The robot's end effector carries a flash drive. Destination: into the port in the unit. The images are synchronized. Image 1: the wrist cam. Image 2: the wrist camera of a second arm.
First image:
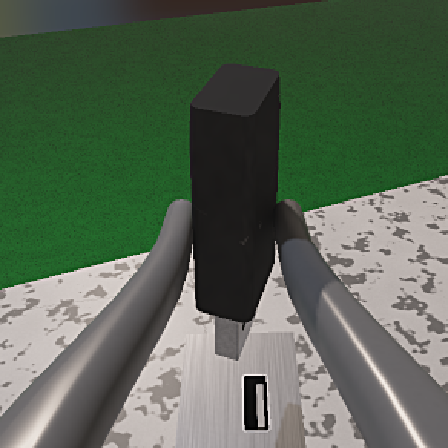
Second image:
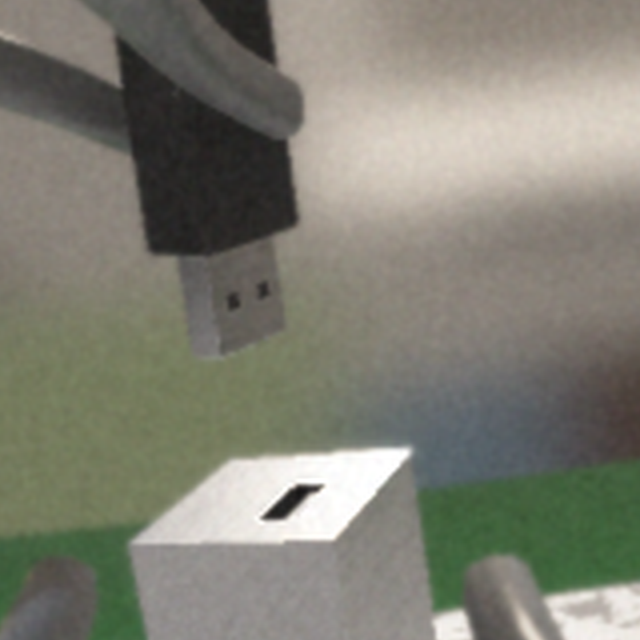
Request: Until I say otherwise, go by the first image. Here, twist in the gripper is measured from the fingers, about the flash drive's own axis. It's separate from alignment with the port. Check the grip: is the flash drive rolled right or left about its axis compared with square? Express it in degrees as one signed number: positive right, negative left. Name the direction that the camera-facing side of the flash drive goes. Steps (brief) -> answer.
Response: Across its tip, its midline runs from (225,329) to (248,336)
Square in the fingers, that would run from (224,332) to (248,332)
So it's rolled about 18° left
=> -18

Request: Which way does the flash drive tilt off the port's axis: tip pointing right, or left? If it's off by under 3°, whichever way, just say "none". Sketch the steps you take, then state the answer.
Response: Tip at (236,332)
50 mm back along its center line: (237,96)
If it were straight, that would be at (226,93)
The difference has a component of 10.9 px right
At about 6.55 px/mm, that's 10.9 / 6.55 = 1.7 mm
Its rear end leans asin(1.7 / 50) = 2° that way, so its tip points left
=> none

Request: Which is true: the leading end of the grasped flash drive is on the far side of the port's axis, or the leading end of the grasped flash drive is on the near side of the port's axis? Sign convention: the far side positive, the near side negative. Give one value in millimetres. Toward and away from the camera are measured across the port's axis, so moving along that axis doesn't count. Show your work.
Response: The first image: tip at (236,332), port at (255,401)
The second image: tip at (240,343), port at (294,501)
Let g be the gap along the axis, d the offset away from the first image's camera, and s the offset to the right in the first image
s ≈ -3.2 mm
In the first image it looks 11.5 mm out along the axis: 0.61 g + 0.79 d + 0.01 s = 11.5
In the second image it looks 18.7 mm out along the axis: 0.95 g + 0.28 d - 0.11 s = 18.7
Solving: g = 19.4 mm, d = -0.4 mm
=> -0.4

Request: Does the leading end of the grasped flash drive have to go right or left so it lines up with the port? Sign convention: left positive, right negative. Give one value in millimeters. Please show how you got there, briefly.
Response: Tip at (236,332), port at (255,401)
Gap along the axis ≈ 19.2 mm
Pushed straight in, it lands at (239,403)
Its miss has a component of 16.1 px left
Scale that way ≈ 4.99 px/mm
Offset = 16.1 / 4.99 = 3.2 mm
=> -3.2

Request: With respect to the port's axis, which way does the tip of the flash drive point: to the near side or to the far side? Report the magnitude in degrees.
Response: far side, 1°

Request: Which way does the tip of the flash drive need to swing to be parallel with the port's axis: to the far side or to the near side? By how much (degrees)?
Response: near side, 1°

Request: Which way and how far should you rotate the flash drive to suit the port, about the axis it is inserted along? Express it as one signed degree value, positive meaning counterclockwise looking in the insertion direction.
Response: +18°

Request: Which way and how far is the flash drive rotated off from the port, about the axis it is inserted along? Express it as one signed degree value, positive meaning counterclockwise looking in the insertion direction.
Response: -18°

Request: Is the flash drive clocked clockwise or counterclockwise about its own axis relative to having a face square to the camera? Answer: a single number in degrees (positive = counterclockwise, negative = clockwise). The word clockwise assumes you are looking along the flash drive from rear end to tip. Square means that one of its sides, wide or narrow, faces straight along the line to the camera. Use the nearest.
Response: -18
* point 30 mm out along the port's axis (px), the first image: (252,287)
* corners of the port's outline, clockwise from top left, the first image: (243,376), (266,375), (269,430), (244,430)
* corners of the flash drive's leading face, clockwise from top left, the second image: (190,357), (258,329), (288,331), (221,359)
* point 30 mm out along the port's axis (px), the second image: (251,248)
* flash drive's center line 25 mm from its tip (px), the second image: (208,126)
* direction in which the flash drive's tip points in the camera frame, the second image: [0.14, 0.97, 0.19]
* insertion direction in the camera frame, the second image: [0.16, 0.97, 0.15]
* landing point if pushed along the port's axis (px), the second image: (268,503)
